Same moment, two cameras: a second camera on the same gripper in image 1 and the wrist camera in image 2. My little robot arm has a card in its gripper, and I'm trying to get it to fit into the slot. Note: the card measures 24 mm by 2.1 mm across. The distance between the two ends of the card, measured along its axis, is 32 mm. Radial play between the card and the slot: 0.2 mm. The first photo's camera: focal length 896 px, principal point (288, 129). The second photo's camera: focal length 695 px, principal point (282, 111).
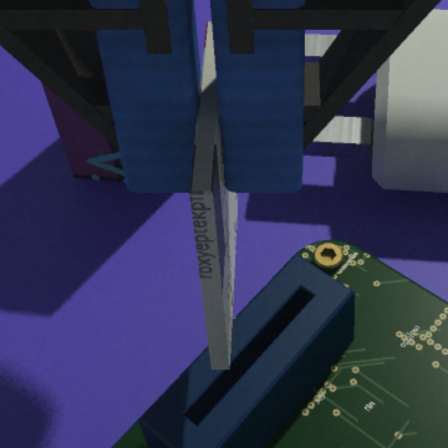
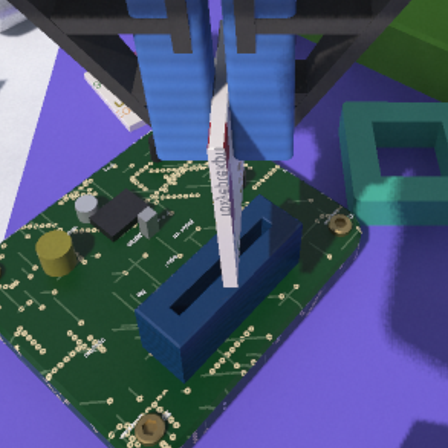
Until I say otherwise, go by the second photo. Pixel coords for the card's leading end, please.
(234, 221)
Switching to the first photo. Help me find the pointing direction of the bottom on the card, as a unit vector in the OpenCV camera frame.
[0.00, 0.69, 0.72]
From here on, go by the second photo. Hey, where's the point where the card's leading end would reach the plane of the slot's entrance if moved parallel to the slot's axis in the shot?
(235, 270)
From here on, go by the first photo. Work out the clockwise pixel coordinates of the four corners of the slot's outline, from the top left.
(300, 286), (314, 295), (196, 425), (182, 414)
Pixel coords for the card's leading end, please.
(225, 282)
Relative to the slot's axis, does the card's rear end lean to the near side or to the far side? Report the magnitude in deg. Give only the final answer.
far side, 0.5°
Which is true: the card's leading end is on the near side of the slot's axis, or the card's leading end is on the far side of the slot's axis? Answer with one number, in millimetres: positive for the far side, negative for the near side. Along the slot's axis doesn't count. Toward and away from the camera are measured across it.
1.8
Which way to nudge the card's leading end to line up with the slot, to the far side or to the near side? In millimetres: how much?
near side, 1.8 mm
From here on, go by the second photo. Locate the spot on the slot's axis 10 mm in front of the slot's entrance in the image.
(222, 230)
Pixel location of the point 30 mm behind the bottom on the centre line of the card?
(223, 89)
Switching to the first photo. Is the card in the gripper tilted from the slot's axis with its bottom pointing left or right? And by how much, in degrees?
left, 2.6°
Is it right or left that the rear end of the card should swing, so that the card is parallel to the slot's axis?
left
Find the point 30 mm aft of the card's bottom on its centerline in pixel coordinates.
(210, 112)
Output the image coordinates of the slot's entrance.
(251, 351)
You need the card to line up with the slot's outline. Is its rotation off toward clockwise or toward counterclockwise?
It's off toward counterclockwise.
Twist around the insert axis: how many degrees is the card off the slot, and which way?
39.1°, counterclockwise
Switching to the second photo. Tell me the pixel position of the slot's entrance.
(223, 263)
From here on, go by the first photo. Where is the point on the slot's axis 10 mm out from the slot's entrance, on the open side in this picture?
(245, 312)
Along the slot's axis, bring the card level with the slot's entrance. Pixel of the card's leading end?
(235, 342)
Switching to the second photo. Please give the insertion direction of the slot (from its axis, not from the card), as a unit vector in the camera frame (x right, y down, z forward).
[-0.04, 0.70, 0.71]
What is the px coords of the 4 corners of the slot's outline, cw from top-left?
(169, 306), (262, 217), (272, 224), (179, 314)
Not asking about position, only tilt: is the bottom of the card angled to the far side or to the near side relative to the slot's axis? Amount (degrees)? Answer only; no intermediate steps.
far side, 0.8°
